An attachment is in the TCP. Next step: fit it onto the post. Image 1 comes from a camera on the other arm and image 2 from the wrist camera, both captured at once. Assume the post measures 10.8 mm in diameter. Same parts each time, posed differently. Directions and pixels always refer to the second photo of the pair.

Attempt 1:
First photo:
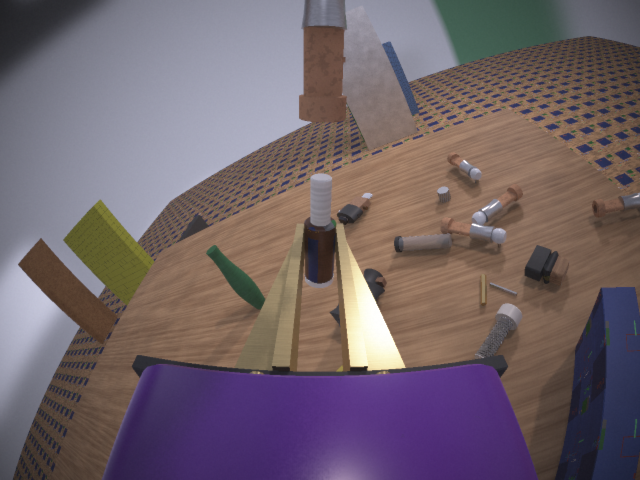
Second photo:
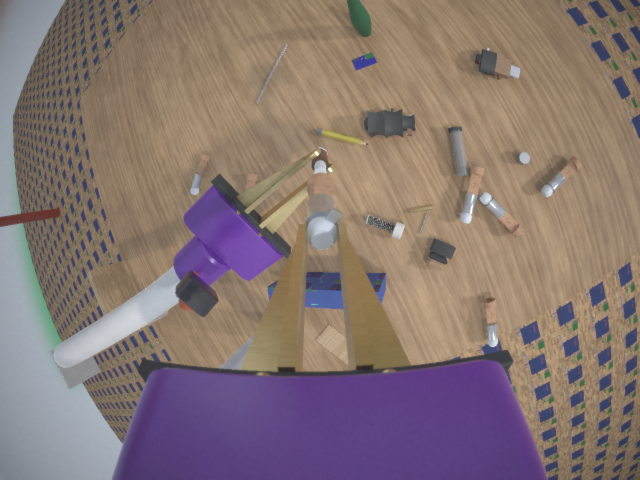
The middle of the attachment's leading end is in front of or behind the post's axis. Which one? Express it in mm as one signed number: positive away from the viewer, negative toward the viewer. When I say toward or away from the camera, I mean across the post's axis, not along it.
0.0

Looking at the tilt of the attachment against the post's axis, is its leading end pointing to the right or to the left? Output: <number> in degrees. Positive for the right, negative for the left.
0

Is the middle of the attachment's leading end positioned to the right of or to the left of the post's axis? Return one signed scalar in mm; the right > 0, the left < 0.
0.0

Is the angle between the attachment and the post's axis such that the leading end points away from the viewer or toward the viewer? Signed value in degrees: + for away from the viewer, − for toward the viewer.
0
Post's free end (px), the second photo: x=320, y=173
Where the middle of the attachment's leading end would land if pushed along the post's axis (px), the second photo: x=320, y=173

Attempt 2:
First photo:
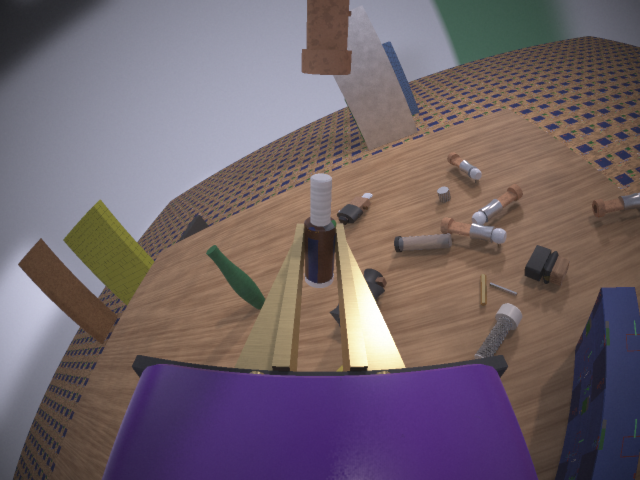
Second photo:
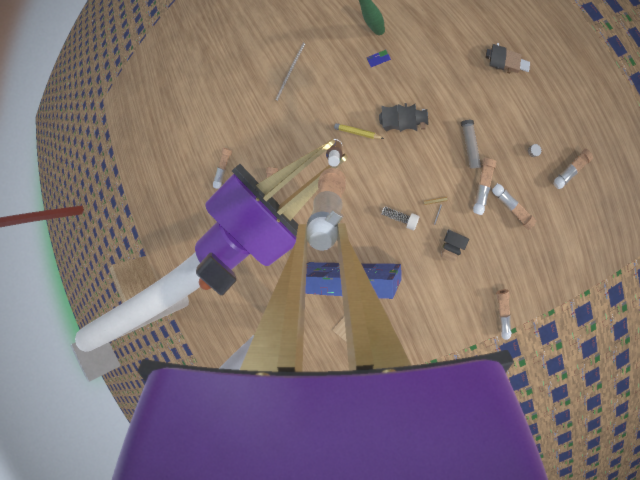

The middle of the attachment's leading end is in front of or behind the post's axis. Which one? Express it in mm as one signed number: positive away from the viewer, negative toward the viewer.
+1.5

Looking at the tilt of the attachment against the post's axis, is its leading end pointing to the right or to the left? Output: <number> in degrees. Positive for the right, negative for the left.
+3

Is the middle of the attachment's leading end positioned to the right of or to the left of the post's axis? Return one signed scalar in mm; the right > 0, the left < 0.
+0.1

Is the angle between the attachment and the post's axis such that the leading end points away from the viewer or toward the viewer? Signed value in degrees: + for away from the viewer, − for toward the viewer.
-3
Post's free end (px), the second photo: x=333, y=161
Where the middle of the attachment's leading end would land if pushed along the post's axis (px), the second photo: x=333, y=162

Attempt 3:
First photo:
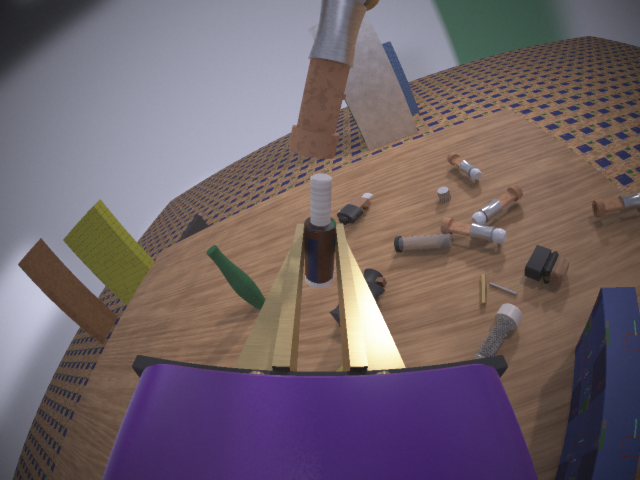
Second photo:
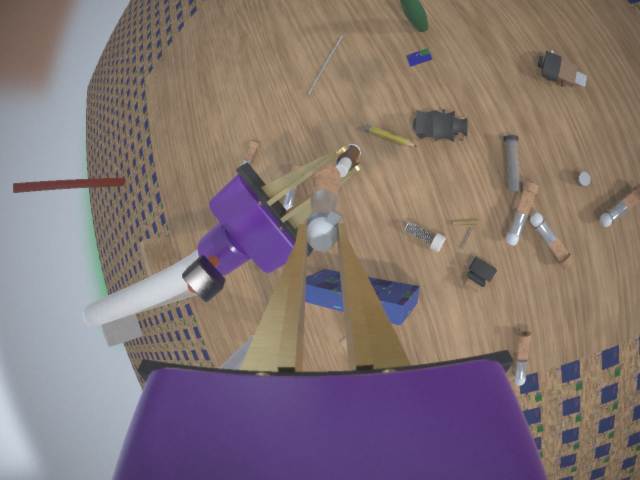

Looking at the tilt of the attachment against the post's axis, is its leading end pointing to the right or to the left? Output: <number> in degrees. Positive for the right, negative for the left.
-11

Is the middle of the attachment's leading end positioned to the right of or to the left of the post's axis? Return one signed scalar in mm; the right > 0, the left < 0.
-8.0

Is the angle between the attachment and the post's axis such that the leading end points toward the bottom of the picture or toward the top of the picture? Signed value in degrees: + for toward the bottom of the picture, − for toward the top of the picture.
-5
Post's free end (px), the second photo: x=340, y=171
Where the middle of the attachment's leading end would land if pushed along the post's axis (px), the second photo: x=331, y=171

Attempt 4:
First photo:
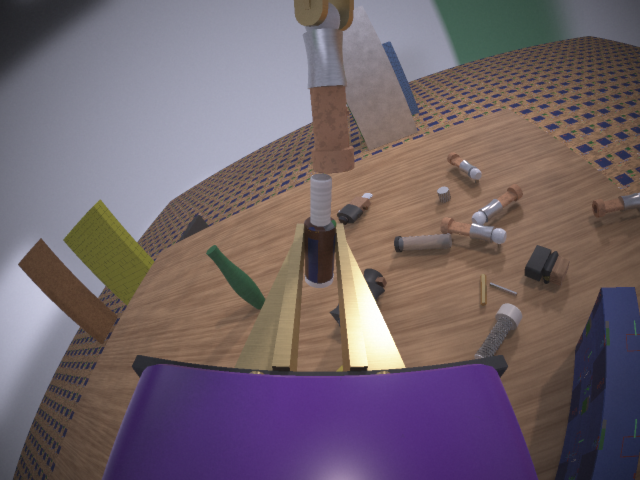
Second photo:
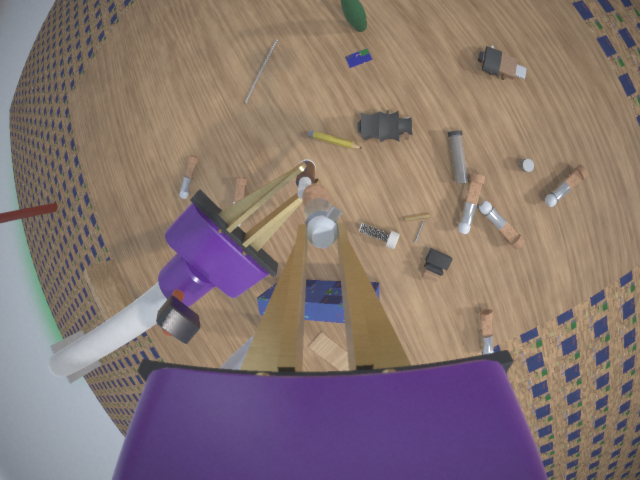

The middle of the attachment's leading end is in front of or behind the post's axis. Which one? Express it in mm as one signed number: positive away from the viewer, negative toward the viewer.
+0.2

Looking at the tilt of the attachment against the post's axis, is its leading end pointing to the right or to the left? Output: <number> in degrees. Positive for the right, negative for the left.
-2

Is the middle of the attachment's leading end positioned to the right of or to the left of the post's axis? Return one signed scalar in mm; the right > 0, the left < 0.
+9.4

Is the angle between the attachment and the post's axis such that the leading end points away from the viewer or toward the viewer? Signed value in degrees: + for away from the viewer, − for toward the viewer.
+10
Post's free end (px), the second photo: x=304, y=194
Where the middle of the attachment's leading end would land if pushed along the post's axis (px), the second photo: x=315, y=194

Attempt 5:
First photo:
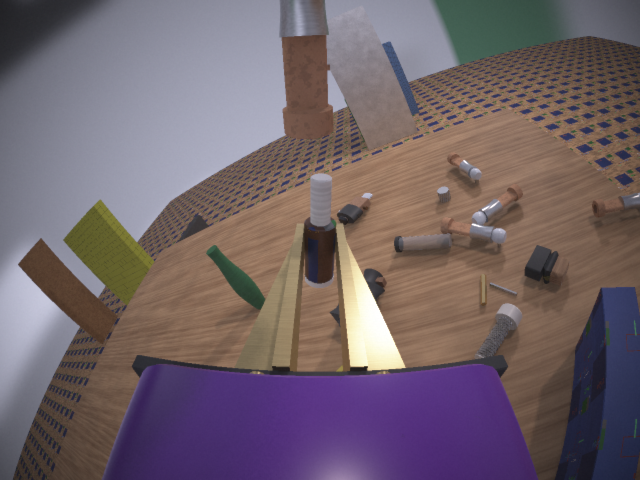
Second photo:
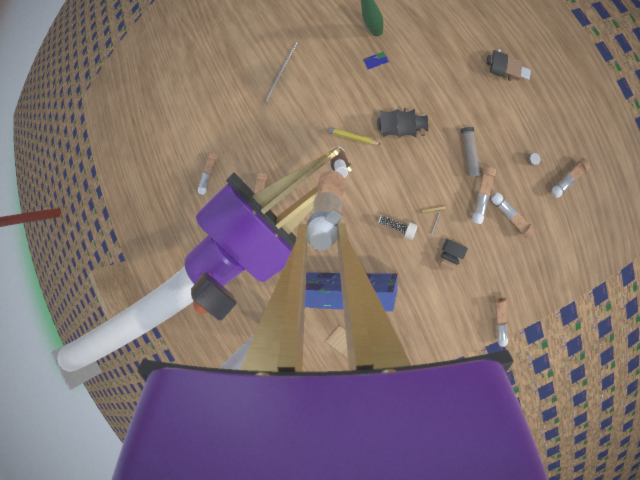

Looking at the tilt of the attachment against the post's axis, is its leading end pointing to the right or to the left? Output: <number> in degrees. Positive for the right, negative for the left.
+7

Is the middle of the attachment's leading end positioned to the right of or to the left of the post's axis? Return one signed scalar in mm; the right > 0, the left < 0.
-9.6

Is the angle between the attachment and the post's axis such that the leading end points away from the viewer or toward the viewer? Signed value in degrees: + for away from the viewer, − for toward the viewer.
0
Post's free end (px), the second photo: x=341, y=172
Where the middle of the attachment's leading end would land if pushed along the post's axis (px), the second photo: x=330, y=173
